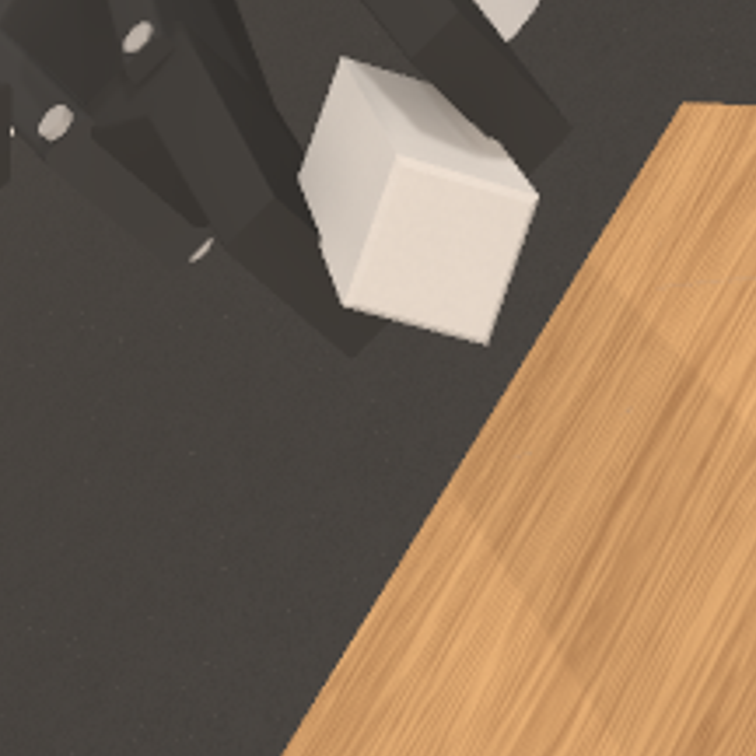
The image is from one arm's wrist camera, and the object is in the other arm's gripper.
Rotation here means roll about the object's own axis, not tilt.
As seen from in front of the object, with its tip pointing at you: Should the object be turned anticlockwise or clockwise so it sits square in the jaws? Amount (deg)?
clockwise, 26.7 deg
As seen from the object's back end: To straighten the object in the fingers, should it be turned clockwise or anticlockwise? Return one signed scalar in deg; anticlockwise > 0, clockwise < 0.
26.7
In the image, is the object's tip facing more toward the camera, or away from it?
toward
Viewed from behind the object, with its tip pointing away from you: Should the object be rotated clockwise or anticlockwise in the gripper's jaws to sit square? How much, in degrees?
anticlockwise, 26.7 deg
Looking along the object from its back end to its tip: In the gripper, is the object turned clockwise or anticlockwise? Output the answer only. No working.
clockwise
